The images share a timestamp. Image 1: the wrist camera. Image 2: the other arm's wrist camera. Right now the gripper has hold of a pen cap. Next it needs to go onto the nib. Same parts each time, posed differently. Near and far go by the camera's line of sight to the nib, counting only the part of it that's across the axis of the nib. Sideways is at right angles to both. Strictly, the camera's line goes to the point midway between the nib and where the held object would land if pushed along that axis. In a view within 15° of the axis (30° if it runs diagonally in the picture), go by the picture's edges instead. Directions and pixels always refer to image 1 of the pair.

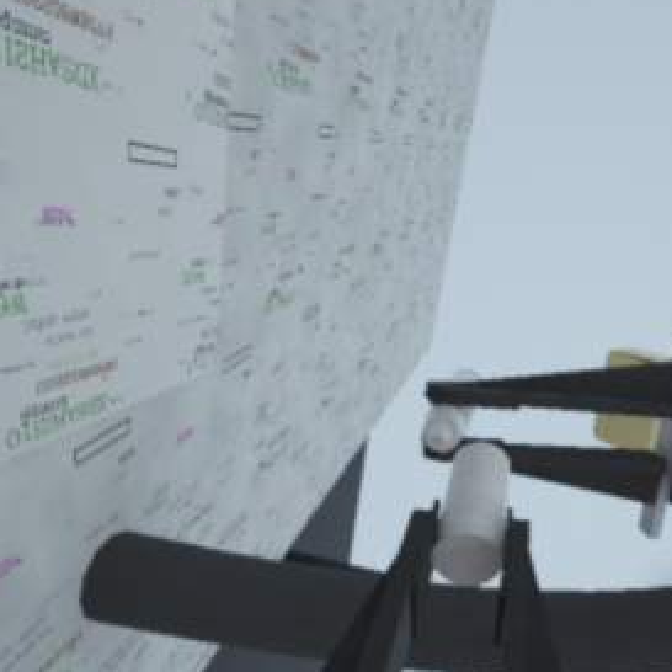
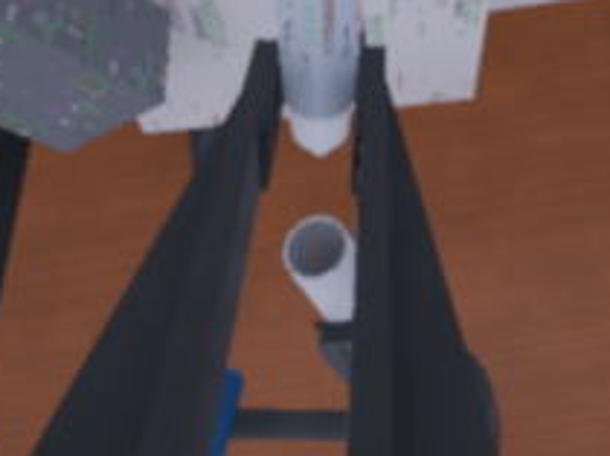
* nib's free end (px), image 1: (437, 440)
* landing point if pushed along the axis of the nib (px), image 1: (486, 446)

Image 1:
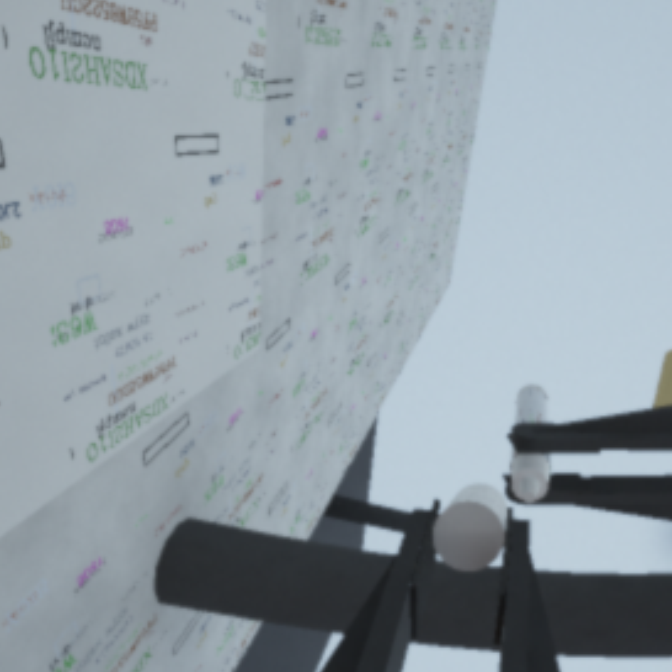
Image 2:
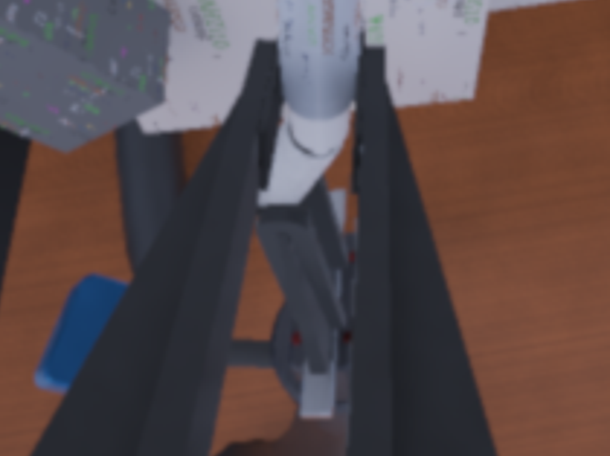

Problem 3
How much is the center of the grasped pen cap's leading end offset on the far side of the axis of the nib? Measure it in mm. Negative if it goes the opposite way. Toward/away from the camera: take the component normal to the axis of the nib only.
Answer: -2.9
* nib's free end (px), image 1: (529, 497)
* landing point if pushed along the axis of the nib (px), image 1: (484, 484)

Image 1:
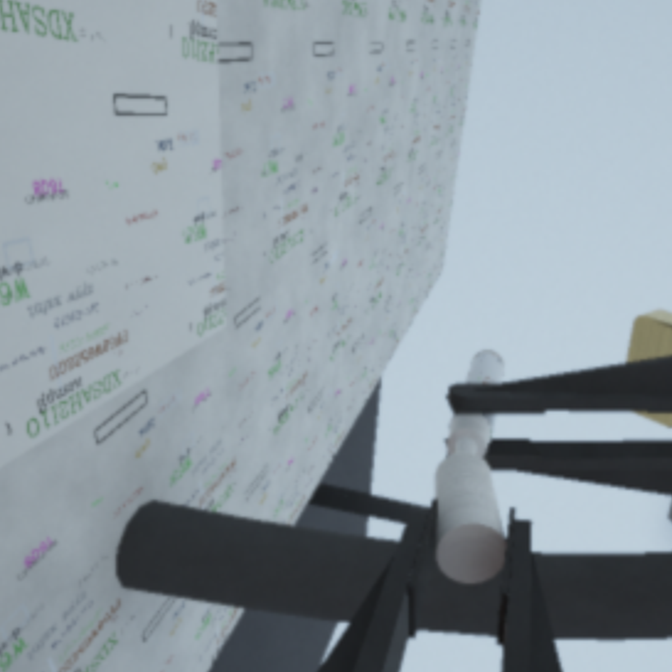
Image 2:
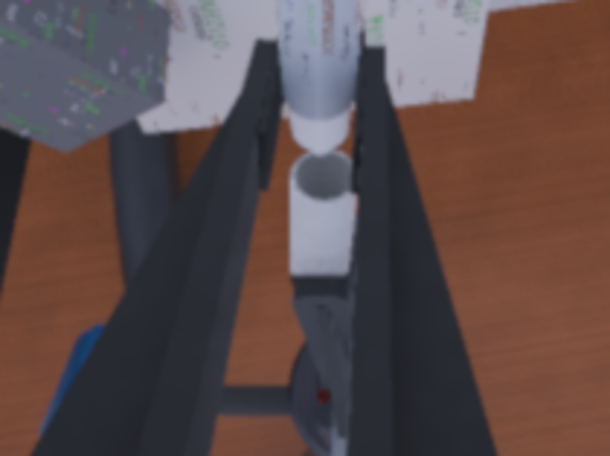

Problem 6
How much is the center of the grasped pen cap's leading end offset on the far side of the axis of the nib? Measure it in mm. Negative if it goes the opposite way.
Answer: +0.9

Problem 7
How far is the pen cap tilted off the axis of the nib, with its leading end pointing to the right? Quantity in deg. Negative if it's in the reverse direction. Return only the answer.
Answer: -9
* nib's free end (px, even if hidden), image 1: (463, 458)
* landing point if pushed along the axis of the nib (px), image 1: (467, 462)

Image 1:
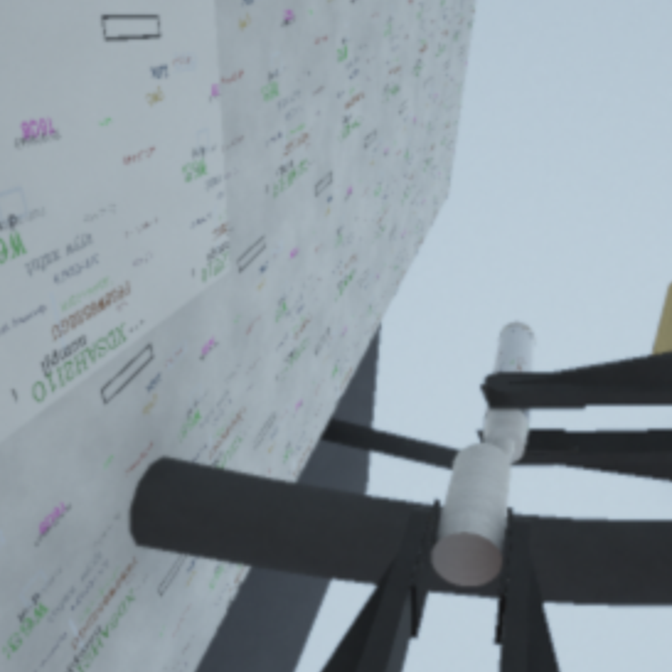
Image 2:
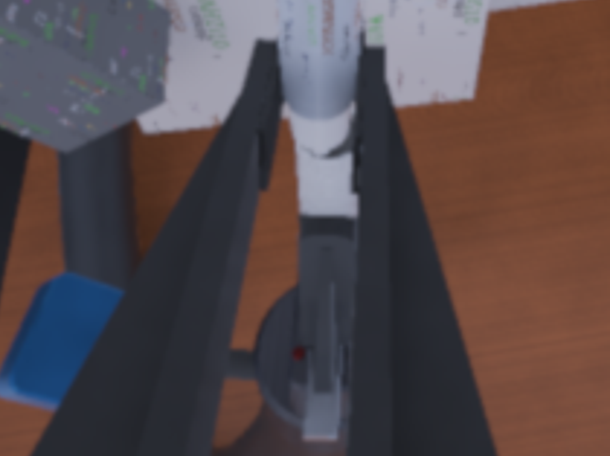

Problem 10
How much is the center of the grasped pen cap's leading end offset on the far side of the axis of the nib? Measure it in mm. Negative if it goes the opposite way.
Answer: +2.3

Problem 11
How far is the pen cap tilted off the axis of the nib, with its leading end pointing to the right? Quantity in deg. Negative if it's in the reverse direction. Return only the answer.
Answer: 0
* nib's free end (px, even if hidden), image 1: (501, 462)
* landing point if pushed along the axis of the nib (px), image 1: (483, 465)

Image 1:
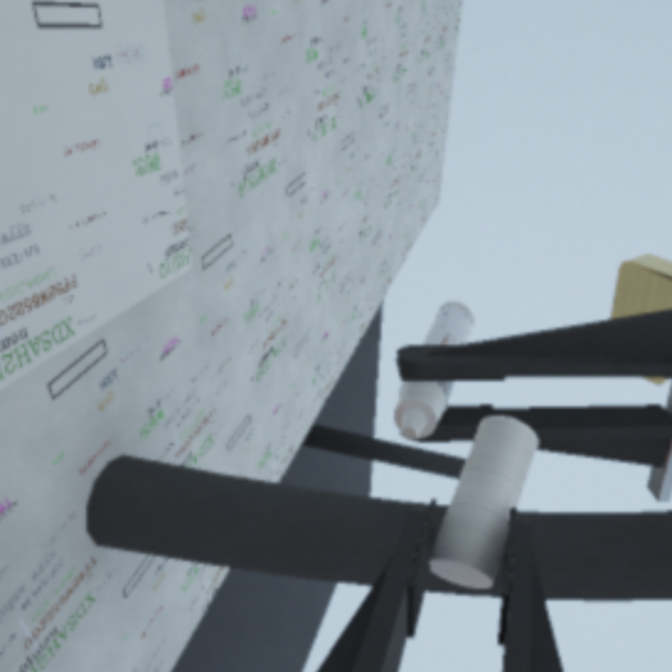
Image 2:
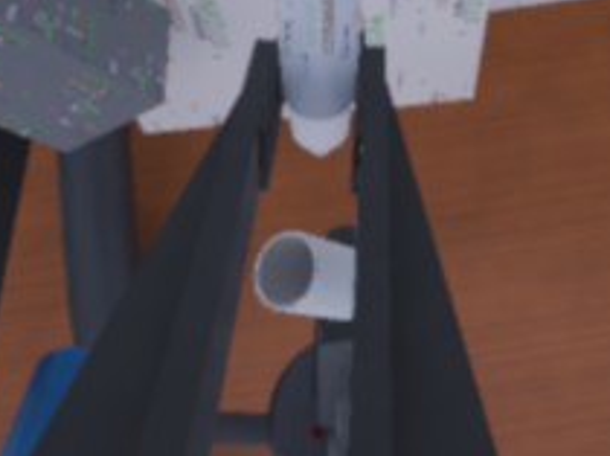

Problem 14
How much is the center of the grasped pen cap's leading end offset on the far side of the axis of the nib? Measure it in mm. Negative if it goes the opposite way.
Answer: -11.1

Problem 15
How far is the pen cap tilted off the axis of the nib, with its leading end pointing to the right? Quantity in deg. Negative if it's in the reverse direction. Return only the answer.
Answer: +6
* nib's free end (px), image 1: (409, 433)
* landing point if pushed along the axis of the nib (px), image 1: (510, 426)
